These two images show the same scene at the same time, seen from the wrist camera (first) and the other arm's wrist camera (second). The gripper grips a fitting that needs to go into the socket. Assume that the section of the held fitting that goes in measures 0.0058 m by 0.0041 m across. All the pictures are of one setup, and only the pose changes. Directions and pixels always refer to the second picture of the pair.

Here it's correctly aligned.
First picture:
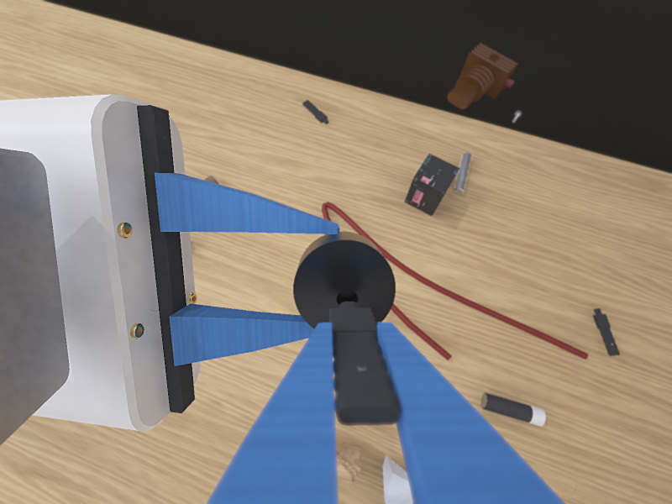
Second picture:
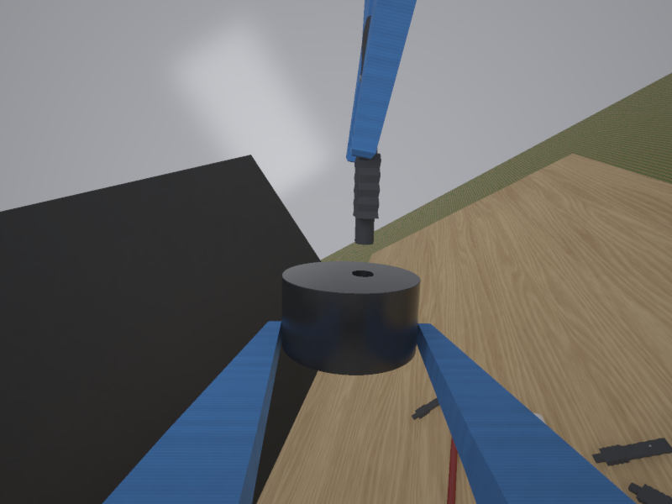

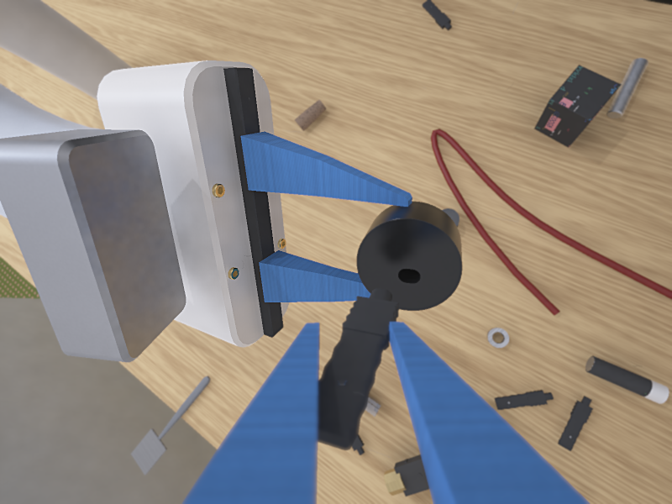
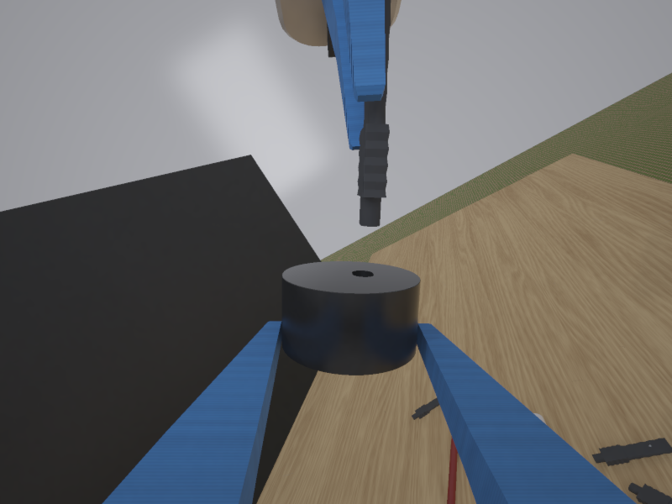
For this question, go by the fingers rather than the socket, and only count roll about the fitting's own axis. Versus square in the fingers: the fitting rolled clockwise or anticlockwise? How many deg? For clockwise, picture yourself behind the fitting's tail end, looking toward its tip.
Anticlockwise, 2.4°
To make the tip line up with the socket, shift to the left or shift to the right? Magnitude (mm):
Left, 1.0 mm
